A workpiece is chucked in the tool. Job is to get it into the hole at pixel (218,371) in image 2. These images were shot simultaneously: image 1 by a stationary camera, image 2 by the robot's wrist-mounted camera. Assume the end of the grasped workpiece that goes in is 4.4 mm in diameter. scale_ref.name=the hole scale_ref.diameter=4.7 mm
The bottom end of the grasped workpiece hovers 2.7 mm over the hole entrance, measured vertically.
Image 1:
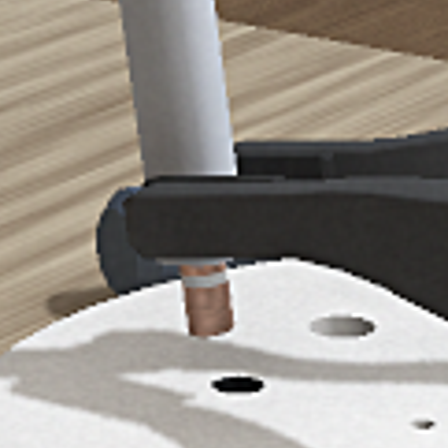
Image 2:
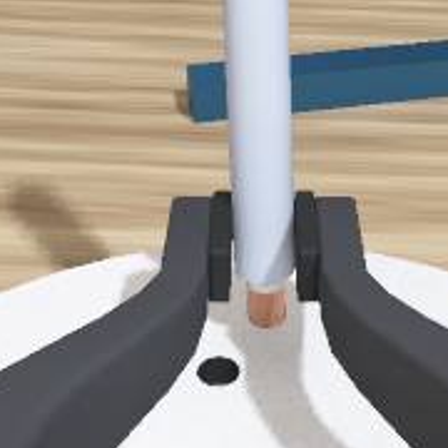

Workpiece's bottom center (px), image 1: (211, 330)
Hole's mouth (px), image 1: (238, 385)
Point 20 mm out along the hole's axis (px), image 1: (239, 177)
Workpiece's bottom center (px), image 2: (267, 318)
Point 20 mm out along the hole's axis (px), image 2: (214, 230)
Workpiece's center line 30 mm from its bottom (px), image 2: (258, 81)
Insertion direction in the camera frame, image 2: [0.00, 0.87, 0.48]
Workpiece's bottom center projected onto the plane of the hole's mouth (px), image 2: (267, 335)
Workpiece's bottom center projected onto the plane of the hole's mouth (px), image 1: (211, 356)

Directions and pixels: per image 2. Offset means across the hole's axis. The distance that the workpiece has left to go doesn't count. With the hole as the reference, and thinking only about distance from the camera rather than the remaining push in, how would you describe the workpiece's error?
Further from the camera than the target

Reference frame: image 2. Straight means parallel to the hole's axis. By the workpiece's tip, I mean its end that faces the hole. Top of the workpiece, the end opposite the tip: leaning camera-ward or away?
Away

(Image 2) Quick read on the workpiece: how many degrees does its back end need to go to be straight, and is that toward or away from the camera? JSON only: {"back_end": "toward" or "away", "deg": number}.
{"back_end": "toward", "deg": 8}

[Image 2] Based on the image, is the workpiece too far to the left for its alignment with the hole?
No

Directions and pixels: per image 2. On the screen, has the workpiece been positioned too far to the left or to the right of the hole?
It has been positioned too far to the right.

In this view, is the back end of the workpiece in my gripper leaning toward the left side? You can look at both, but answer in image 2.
Yes

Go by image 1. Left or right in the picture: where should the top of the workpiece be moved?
Right

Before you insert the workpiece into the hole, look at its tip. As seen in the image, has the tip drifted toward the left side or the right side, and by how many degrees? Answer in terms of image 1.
The right side, 8 degrees
